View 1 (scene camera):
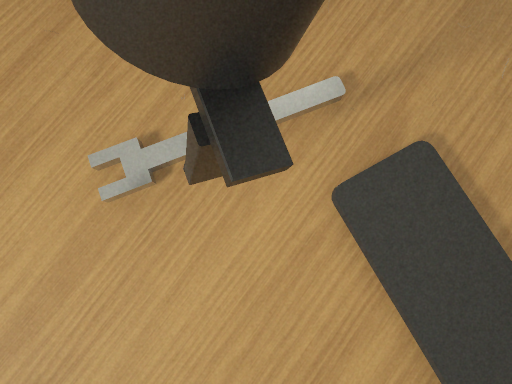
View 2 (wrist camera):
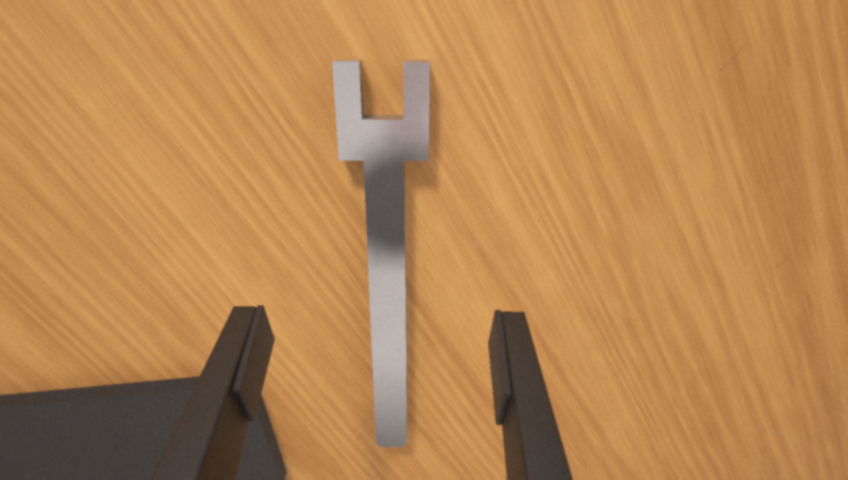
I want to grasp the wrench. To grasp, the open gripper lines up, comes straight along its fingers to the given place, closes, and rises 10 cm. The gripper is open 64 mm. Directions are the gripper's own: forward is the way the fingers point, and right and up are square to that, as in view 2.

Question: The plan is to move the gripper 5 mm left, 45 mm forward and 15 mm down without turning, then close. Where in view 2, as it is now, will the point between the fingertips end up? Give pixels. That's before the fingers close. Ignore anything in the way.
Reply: (376, 247)

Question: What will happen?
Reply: It's held firmly, and lifts cleanly.

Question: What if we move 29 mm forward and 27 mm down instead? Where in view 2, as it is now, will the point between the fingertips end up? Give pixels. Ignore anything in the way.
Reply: (388, 301)

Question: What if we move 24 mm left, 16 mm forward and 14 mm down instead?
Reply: (312, 306)
